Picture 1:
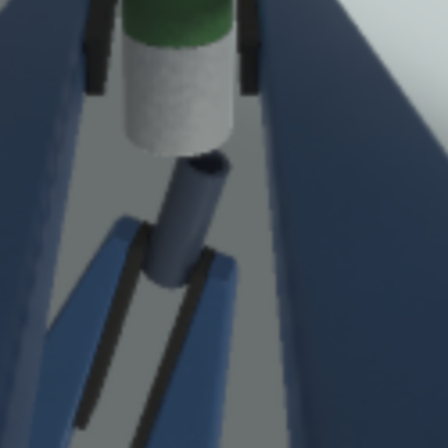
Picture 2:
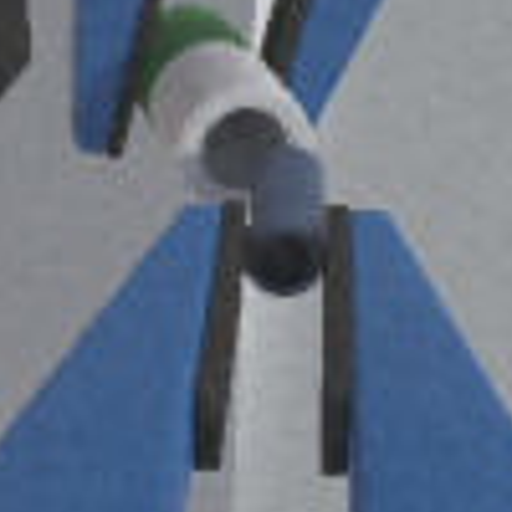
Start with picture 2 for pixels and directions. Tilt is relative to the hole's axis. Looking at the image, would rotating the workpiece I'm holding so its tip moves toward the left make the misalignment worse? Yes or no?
No
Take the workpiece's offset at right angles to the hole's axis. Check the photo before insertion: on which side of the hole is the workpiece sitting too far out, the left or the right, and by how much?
The right, 3.0 mm
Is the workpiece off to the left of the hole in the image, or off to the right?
It's off to the right.
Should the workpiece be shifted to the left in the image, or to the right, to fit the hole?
It should be shifted to the left.
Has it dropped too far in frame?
Yes
